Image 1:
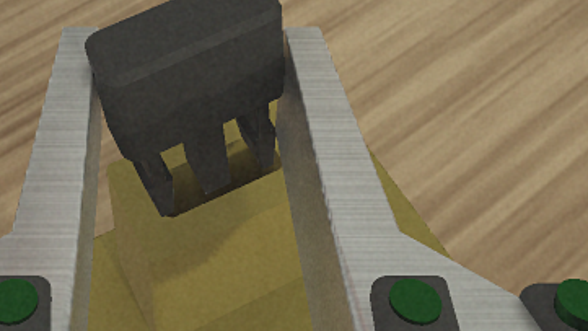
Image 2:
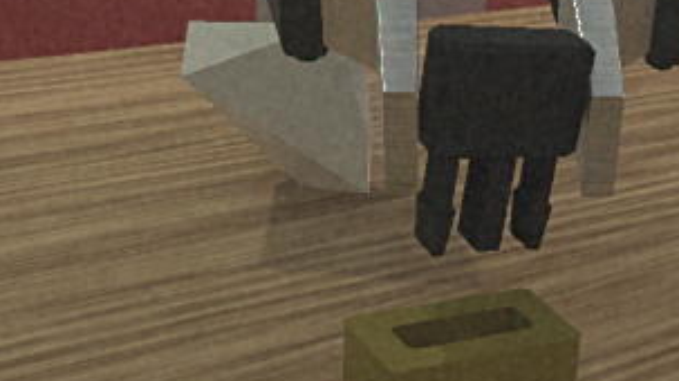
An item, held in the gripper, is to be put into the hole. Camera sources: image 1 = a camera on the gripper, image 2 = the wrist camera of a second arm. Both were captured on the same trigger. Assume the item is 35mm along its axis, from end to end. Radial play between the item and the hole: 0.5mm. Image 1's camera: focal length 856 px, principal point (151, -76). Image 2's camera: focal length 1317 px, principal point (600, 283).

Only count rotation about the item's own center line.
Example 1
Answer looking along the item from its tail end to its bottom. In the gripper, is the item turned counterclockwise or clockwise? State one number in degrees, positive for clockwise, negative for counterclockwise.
-24

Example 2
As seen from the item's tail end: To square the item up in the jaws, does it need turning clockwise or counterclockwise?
Clockwise

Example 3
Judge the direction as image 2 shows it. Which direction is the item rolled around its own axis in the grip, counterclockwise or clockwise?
Counterclockwise

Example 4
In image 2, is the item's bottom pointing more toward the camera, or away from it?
Away
